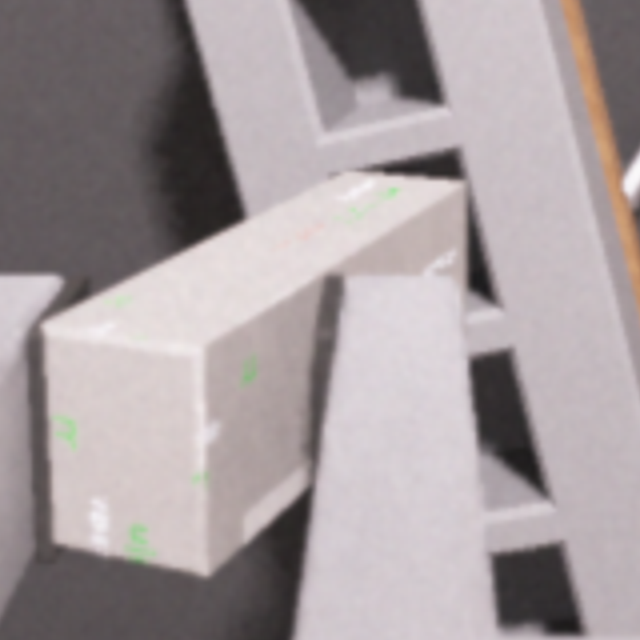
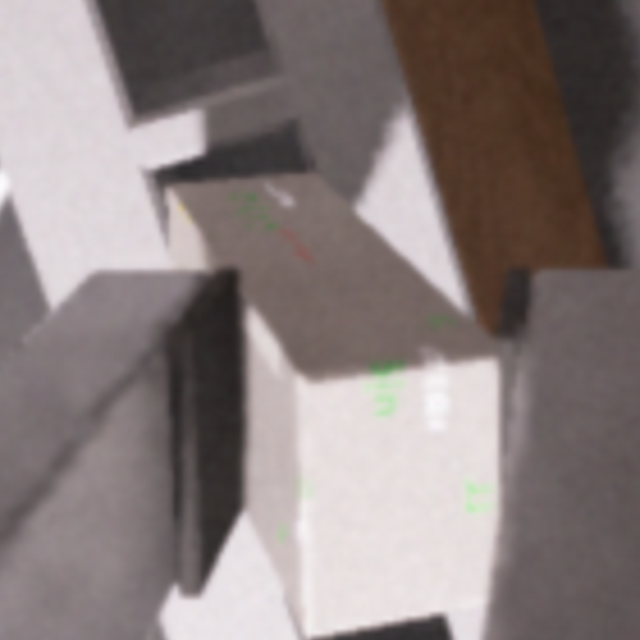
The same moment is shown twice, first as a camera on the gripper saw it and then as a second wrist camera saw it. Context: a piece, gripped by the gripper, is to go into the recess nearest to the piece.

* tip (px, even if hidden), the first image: [407, 256]
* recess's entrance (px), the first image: [415, 245]
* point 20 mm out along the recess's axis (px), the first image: [383, 292]
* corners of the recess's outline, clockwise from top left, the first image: [334, 181], [455, 154], [496, 310], [376, 334]
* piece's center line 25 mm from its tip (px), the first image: [317, 317]
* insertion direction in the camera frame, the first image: [0.18, -0.17, 0.97]
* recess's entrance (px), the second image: [250, 235]
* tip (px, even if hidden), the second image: [243, 268]
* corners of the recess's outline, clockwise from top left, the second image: [150, 170], [294, 127], [347, 299], [207, 342]
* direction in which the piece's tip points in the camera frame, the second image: [-0.38, -0.15, 0.91]
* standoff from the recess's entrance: 8.7 mm
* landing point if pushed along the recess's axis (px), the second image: [245, 246]
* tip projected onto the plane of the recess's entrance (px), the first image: [420, 237]
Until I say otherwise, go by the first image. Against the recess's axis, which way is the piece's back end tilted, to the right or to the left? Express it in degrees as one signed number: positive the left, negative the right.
12
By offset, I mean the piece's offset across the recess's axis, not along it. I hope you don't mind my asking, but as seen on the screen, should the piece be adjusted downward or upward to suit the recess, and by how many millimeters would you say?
Downward, 1.1 mm
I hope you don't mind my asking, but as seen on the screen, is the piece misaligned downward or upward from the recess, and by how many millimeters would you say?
Upward, 1.1 mm
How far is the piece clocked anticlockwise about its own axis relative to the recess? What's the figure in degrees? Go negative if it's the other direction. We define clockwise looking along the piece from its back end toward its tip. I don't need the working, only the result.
-15
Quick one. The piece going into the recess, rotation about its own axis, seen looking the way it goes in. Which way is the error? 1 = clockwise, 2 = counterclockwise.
1
